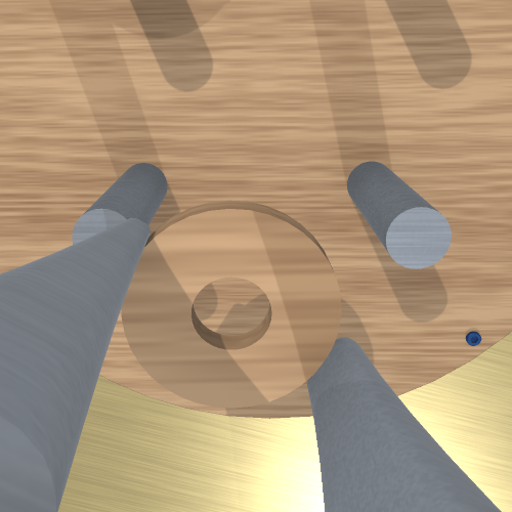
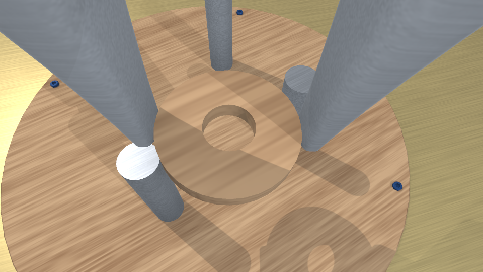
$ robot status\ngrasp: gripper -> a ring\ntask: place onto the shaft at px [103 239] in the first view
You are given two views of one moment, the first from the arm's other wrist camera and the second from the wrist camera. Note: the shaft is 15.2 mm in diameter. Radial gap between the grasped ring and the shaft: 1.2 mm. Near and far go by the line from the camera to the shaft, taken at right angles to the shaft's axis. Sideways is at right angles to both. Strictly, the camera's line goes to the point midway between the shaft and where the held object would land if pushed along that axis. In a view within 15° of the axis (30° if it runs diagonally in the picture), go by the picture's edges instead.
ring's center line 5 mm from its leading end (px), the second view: (229, 129)

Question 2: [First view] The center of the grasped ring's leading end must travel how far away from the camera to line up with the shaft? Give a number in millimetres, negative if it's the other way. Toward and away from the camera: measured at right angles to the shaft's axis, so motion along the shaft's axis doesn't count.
-0.4
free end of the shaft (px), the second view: (138, 160)

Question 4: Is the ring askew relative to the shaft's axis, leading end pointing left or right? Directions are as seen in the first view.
left

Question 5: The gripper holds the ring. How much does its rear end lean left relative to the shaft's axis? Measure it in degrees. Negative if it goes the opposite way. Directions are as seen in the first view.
-2.5
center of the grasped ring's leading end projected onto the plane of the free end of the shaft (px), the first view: (232, 287)
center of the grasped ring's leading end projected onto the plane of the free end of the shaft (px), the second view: (229, 147)
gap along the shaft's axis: 8.0 mm
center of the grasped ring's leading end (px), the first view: (231, 301)

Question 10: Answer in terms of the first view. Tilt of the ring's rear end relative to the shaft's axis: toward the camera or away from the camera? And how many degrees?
1.1 degrees away
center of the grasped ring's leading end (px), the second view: (228, 136)
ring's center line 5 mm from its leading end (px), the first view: (231, 310)

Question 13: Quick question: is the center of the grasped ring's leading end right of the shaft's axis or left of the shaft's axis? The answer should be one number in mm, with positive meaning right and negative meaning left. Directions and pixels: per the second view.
32.1

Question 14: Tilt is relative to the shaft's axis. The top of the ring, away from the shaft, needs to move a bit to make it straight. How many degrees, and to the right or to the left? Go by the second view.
2.2° to the left
